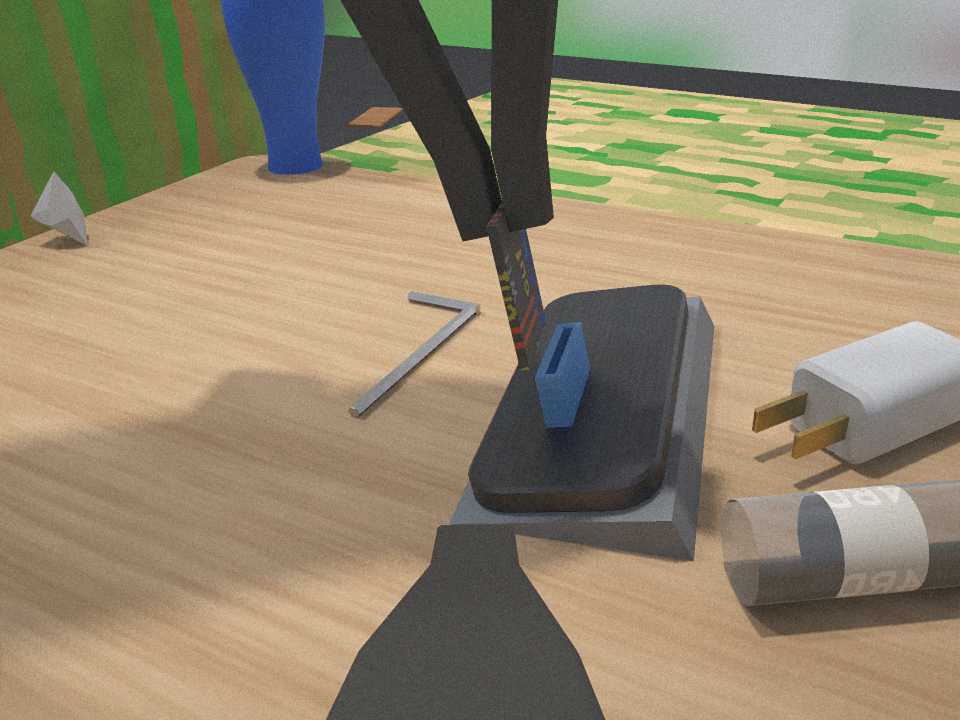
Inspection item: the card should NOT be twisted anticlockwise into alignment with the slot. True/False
True
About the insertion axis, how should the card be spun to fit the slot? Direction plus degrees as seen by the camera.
CW 4°
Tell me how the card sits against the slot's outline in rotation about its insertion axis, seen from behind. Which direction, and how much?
Counterclockwise, 4 degrees
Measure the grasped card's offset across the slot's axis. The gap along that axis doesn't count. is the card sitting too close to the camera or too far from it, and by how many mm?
too close to the camera, 20.5 mm
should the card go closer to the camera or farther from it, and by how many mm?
farther from the camera, 20.5 mm
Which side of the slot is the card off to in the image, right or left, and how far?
Left, 5.5 mm
